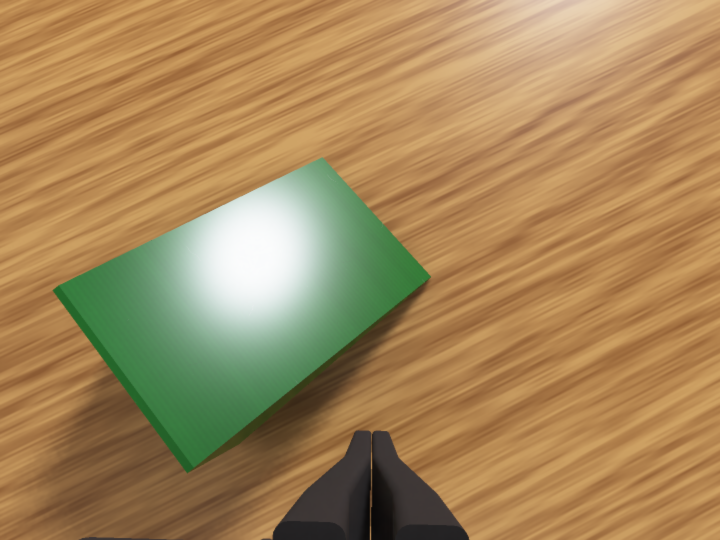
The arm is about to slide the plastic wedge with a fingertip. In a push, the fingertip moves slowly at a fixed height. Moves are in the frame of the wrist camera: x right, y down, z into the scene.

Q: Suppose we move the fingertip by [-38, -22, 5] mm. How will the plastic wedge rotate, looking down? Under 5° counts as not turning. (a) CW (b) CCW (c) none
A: a
